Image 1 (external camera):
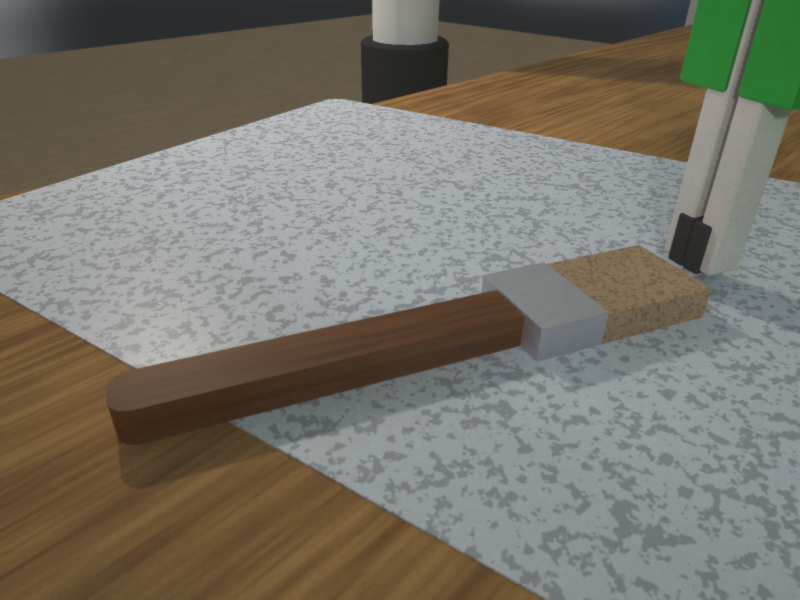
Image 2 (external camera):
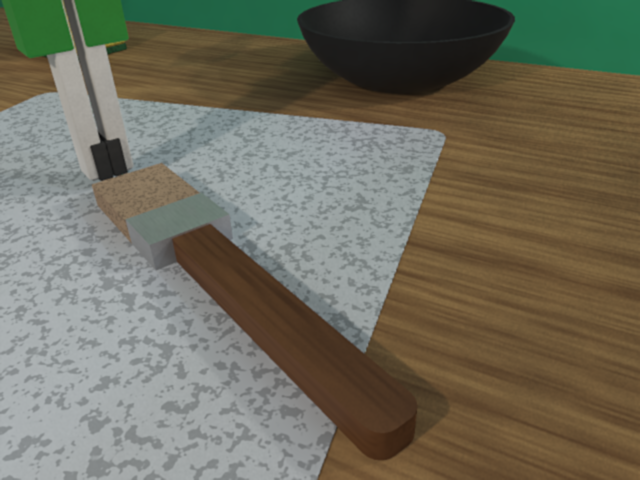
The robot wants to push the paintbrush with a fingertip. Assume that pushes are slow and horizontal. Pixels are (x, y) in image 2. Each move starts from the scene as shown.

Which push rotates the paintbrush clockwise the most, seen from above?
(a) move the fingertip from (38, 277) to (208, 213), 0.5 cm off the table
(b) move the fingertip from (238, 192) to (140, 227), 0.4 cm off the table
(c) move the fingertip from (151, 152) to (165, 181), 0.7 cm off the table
(a)

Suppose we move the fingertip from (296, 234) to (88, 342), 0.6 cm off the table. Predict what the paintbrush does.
It slides, and turns clockwise by about 45° (seen from above).
